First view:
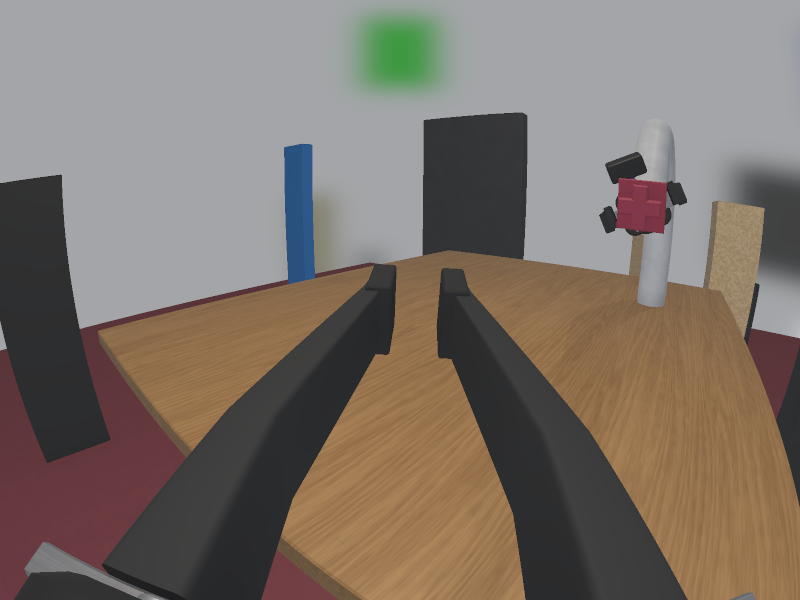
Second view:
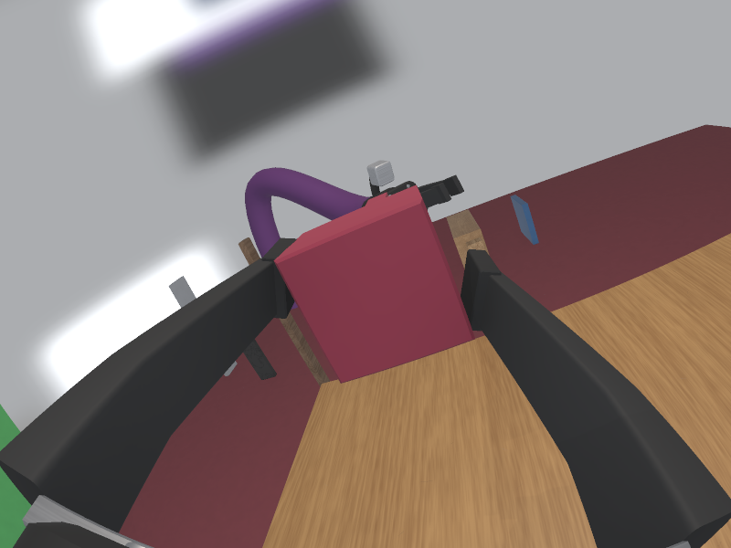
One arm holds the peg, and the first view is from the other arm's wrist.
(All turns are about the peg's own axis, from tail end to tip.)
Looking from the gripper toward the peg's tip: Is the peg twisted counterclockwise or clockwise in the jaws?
counterclockwise
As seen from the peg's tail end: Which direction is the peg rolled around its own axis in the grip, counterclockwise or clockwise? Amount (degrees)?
26° counterclockwise
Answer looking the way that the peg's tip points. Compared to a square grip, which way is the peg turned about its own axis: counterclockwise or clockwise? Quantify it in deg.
26° counterclockwise
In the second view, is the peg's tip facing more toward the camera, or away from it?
away
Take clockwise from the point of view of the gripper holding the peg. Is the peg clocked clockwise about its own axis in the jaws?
no
